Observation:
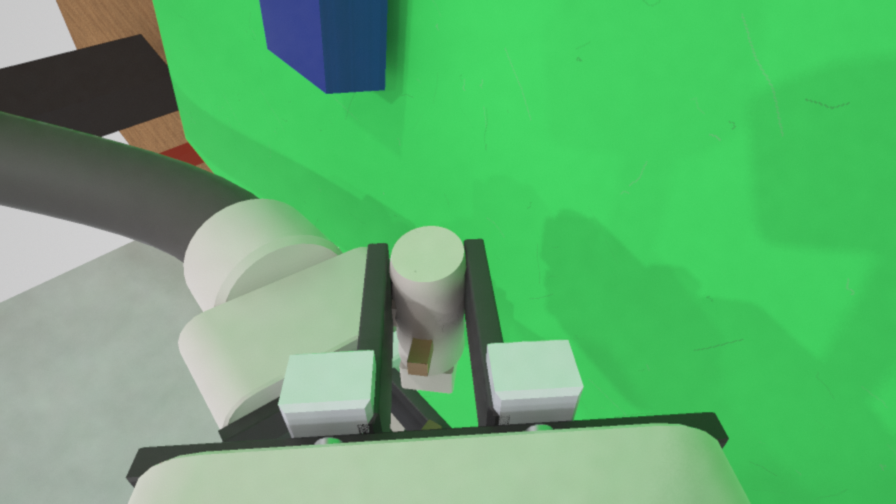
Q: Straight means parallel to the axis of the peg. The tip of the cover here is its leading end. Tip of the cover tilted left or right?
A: Right
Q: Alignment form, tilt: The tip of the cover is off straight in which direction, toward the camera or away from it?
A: The tip is off straight by 3° away from the camera.
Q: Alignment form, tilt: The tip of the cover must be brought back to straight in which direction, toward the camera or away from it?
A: The tip must be brought back 3° toward the camera.
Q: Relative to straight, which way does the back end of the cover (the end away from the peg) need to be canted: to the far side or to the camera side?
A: Far side
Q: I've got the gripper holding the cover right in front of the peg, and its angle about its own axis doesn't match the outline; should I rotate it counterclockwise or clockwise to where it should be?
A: Rotate it 24° clockwise.
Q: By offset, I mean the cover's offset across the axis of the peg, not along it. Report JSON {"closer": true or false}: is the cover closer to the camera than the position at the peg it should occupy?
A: {"closer": false}
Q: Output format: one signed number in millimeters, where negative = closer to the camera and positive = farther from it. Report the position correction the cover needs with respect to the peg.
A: -5.3
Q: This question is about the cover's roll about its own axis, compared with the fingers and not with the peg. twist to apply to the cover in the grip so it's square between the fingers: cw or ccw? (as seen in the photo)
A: ccw
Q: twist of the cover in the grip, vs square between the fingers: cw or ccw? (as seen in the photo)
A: cw
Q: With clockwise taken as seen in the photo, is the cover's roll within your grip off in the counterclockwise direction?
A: No
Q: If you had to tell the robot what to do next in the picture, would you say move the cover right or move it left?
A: I'd say move it left.
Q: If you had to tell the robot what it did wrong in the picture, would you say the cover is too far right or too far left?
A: I'd say it's too far right.
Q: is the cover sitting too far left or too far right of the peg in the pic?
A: too far right
